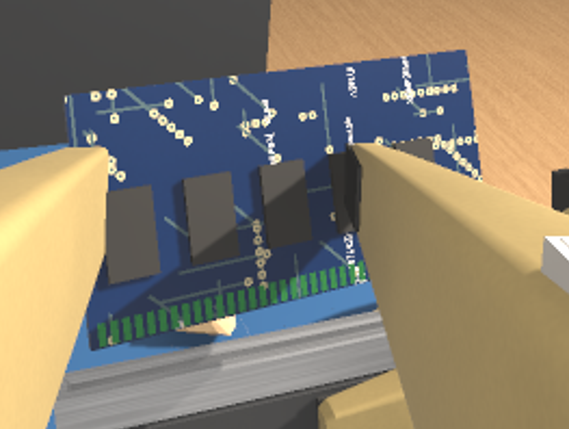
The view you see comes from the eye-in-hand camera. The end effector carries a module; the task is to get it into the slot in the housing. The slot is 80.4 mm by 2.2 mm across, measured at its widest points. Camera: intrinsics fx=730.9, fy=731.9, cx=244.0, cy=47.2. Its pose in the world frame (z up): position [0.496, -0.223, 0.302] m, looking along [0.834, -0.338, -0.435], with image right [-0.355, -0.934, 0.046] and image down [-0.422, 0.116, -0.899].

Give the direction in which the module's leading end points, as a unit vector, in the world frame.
[-0.49, 0.02, -0.87]
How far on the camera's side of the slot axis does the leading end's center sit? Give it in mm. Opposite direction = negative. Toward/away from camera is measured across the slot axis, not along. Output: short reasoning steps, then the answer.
Leading end at [312, 294], slot at [305, 336]
Gap along the axis ≈ 5.5 mm
Pushed straight in, it lands at [313, 322]
Its miss has a component of 14.2 px away from the camera
Scale that way ≈ 3.21 px/mm
Offset = 14.2 / 3.21 = 4.4 mm
Answer: -4.4
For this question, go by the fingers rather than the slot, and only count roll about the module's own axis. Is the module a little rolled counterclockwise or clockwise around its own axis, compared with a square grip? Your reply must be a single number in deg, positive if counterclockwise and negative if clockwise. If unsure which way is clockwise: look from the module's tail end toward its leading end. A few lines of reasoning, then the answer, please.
Across its leading end, its midline runs from [101, 347] to [480, 251]
Square in the fingers, that would run from [100, 319] to [522, 269]
So it's rolled about 22° counterclockwise
Answer: 22
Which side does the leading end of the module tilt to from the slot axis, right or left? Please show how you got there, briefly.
Leading end at [312, 294]
30 mm back along its center line: [293, 127]
If it were straight, that would be at [306, 133]
The difference has a component of 12.8 px left
At about 5.7 px/mm, that's 12.8 / 5.7 = 2.2 mm
Its tail end leans asin(2.2 / 30) = 4° that way, so its leading end points right
Answer: Right
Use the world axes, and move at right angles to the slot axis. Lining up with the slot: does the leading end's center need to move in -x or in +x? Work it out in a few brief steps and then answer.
Move right ≈ -1.5 mm, along [-0.40, -0.91, 0.11]
Move away from the camera ≈ -4.4 mm, along [0.88, -0.41, -0.25]
x: -1.5 × -0.4 + -4.4 × 0.88 = -3.3 mm
Answer: -x
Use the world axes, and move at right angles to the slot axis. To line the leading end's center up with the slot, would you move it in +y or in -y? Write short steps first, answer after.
Move right ≈ -1.5 mm, along [-0.40, -0.91, 0.11]
Move away from the camera ≈ -4.4 mm, along [0.88, -0.41, -0.25]
y: -1.5 × -0.91 + -4.4 × -0.41 = 3.2 mm
Answer: +y
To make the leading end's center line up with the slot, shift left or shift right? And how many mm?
Left, 1.5 mm
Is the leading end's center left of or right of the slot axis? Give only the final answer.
Right
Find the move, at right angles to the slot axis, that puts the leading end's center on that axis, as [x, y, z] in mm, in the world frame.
[-3.3, 3.2, 0.9]
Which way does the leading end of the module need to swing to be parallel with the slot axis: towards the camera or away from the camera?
Away
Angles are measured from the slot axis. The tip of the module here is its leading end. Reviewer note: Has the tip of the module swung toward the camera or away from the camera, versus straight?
The tip has swung 12° toward the camera.
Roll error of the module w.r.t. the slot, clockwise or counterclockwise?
Counterclockwise
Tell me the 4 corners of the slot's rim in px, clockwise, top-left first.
[78, 378], [499, 293], [505, 299], [78, 387]
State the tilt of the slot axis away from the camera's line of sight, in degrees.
57°
